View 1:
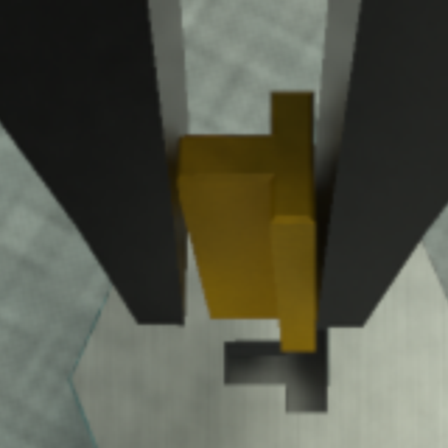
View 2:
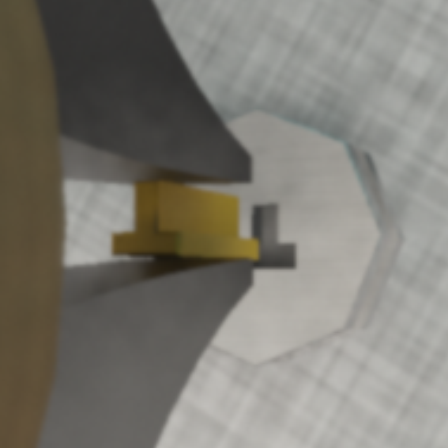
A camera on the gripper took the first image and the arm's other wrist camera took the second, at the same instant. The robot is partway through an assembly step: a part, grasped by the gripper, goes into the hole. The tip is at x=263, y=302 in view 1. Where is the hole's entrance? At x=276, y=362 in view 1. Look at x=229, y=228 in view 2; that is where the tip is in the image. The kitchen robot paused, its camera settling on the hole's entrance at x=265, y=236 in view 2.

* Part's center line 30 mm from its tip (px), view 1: x=245, y=163
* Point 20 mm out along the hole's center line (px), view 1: x=268, y=300
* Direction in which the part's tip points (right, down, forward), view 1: [0.05, 0.13, 0.99]
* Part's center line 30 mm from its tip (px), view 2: x=148, y=218
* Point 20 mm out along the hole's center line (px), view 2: x=223, y=231
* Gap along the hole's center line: 18 mm
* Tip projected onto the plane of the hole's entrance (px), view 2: x=267, y=233
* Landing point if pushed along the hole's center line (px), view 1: x=270, y=359
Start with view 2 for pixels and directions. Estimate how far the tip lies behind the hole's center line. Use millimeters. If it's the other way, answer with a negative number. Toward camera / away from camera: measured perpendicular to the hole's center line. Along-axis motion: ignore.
0
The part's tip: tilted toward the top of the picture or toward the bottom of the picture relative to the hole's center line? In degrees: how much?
0°
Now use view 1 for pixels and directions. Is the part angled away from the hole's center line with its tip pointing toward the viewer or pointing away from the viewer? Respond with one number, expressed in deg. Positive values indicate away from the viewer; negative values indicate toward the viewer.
0
